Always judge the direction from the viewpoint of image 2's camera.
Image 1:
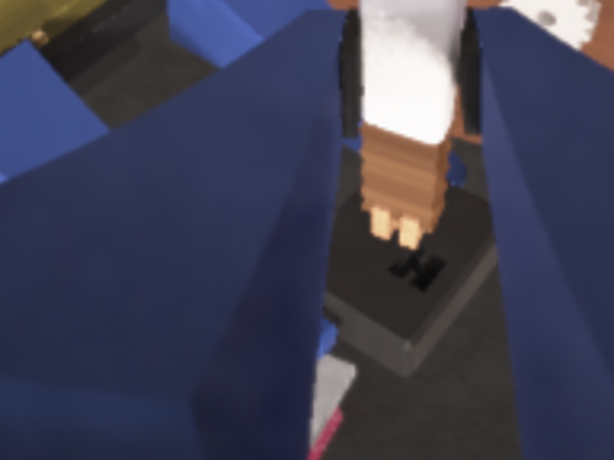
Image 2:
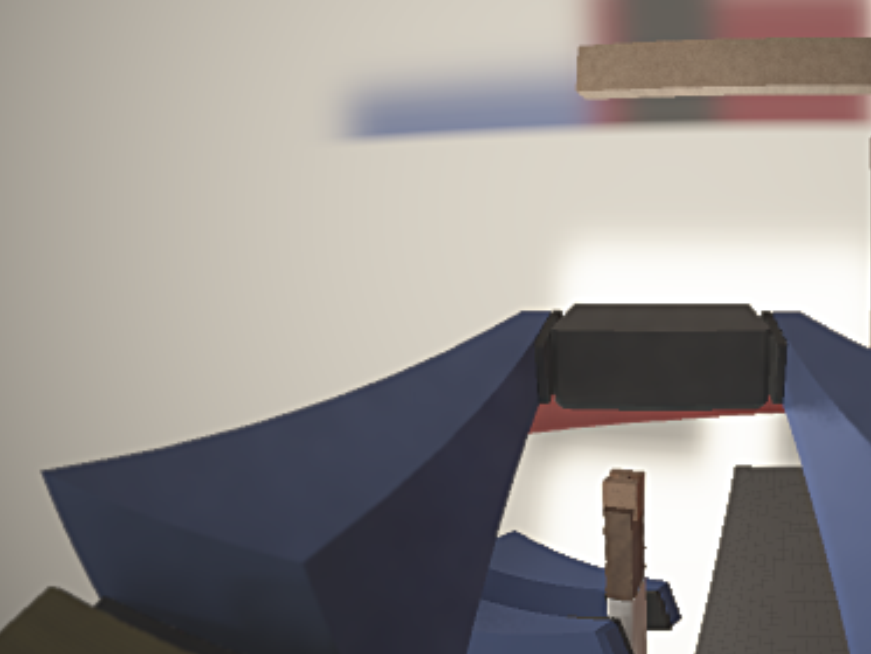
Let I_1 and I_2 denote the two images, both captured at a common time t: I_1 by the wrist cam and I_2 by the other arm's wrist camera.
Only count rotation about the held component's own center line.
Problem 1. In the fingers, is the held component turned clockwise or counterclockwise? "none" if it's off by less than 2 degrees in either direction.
Counterclockwise
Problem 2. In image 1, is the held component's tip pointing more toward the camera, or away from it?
Away
